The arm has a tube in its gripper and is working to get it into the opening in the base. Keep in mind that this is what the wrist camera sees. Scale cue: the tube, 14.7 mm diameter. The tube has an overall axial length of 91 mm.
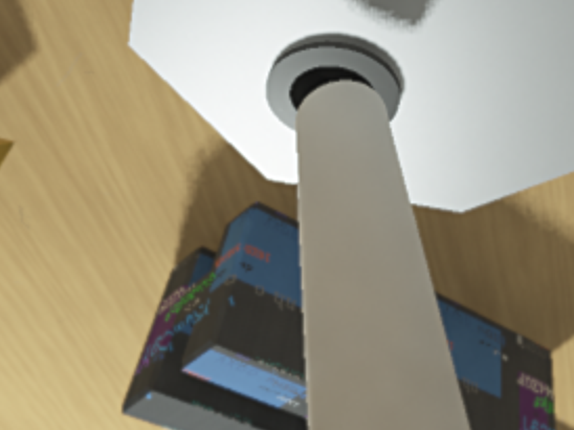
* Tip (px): [341, 121]
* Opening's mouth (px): [333, 97]
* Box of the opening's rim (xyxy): [289, 65, 376, 126]
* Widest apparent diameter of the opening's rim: 87 px
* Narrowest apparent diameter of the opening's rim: 60 px
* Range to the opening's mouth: 15.1 cm
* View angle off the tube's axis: 29 degrees
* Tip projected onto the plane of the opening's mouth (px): [349, 82]
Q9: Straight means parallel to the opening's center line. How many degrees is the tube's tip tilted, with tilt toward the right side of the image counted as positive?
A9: -10°
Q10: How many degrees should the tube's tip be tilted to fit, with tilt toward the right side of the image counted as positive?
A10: 10°
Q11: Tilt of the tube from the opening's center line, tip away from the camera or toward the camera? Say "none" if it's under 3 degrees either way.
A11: Away
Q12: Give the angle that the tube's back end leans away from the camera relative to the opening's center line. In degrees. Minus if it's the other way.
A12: -20
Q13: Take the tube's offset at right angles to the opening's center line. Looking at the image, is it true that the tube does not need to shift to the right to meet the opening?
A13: Yes
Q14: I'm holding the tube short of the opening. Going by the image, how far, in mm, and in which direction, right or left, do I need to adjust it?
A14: 2.2 mm, left
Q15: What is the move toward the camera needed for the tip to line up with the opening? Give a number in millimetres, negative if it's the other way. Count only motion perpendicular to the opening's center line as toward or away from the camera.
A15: -4.1
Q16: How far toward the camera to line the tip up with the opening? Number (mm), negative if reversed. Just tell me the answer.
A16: -4.1
